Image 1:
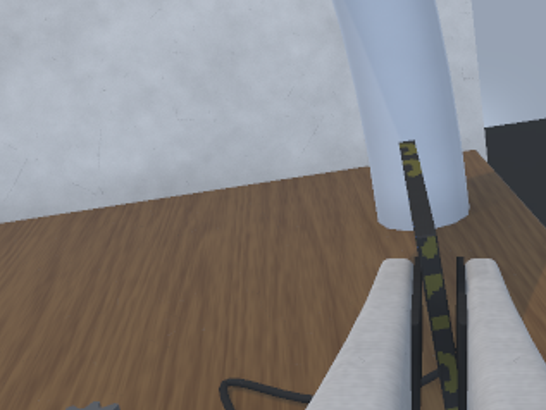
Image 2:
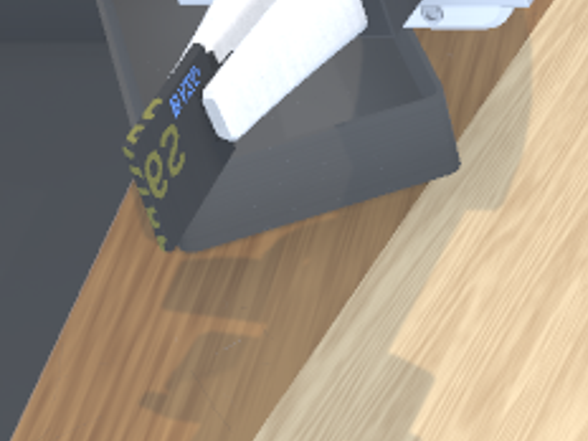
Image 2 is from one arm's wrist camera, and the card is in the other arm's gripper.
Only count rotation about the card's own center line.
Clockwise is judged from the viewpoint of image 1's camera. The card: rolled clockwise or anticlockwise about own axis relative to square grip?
Anticlockwise
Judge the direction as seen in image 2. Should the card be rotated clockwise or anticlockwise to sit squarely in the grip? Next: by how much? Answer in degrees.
8° anticlockwise
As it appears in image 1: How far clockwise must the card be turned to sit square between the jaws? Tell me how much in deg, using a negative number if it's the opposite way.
8
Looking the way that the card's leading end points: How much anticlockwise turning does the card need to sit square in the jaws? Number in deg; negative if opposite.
-8
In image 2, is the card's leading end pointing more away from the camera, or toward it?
Toward
